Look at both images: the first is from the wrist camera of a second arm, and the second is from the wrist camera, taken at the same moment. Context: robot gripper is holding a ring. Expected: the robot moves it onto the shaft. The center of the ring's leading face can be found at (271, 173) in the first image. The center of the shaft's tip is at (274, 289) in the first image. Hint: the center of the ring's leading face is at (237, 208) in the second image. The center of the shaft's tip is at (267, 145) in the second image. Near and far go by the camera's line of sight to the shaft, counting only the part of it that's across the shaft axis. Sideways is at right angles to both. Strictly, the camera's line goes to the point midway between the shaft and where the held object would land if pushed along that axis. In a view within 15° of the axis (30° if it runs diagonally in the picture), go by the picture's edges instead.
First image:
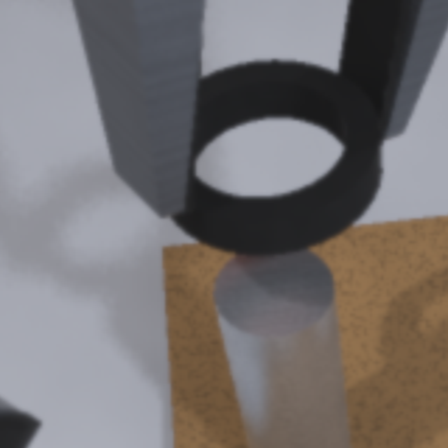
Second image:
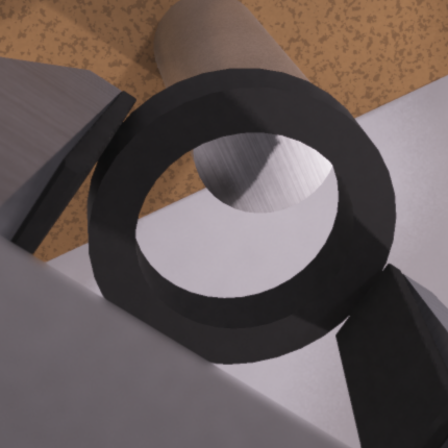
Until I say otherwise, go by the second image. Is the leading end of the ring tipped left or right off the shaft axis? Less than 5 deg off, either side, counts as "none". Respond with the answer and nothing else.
none

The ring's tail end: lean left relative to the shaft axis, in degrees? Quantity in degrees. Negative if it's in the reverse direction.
+2

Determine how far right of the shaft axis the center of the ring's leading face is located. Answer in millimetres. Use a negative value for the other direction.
-8

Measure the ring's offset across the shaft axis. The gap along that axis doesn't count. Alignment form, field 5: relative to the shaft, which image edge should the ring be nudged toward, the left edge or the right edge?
Right edge

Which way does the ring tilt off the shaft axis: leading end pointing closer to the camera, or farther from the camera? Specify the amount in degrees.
1 deg closer
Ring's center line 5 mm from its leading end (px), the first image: (266, 150)
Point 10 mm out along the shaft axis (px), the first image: (267, 249)
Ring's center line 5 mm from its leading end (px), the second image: (243, 225)
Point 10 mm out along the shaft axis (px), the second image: (281, 170)
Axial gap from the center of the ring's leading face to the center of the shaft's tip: 20 mm
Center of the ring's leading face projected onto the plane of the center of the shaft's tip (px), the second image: (213, 154)
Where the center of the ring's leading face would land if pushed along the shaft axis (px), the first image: (283, 255)
